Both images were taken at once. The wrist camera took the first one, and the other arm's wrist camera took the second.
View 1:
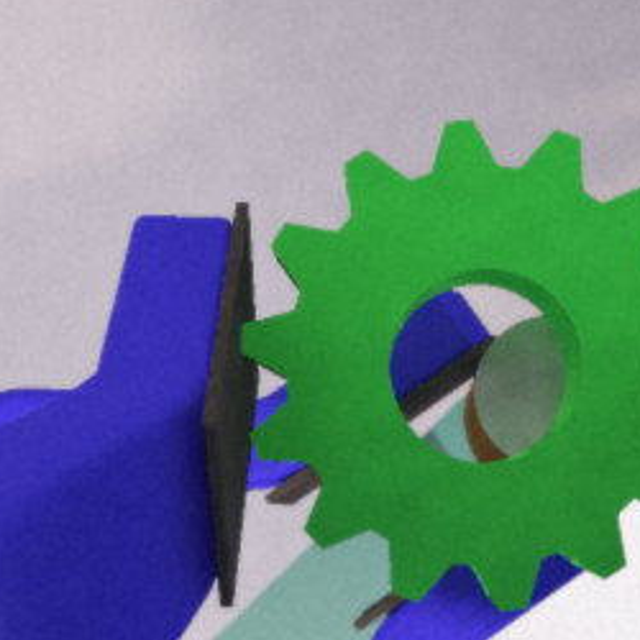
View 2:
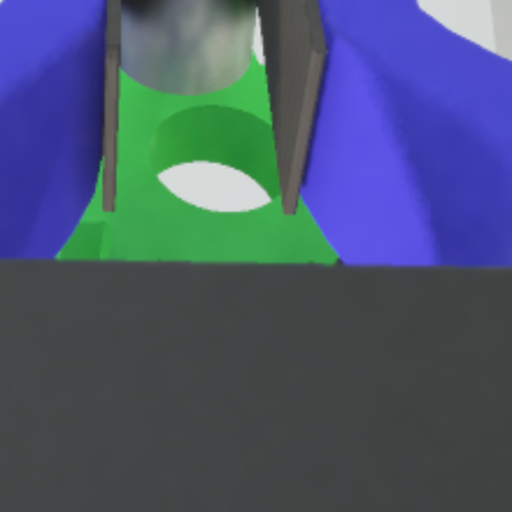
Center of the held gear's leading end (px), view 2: [220, 156]
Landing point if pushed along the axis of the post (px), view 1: [481, 382]
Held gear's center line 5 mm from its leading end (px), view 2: [212, 193]
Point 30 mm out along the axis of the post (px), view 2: [165, 285]
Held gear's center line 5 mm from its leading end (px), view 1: [483, 369]
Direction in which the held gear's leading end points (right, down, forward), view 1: [-0.03, -0.01, 1.00]
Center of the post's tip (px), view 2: [182, 51]
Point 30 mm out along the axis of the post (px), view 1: [562, 361]
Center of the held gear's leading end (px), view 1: [477, 374]
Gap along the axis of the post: 9 mm
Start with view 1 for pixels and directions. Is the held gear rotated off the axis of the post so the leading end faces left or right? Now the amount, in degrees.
Left, 6 degrees
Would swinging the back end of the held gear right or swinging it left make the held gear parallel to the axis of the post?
Left
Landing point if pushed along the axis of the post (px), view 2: [229, 80]
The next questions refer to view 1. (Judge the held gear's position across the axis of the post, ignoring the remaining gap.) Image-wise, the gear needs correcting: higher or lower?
Lower
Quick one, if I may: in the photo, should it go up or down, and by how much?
Down, 1 mm
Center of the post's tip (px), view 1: [551, 391]
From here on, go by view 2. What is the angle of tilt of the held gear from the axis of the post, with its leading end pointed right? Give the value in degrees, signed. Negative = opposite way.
4
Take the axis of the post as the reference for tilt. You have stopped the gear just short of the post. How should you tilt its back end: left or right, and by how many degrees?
Right, 4°
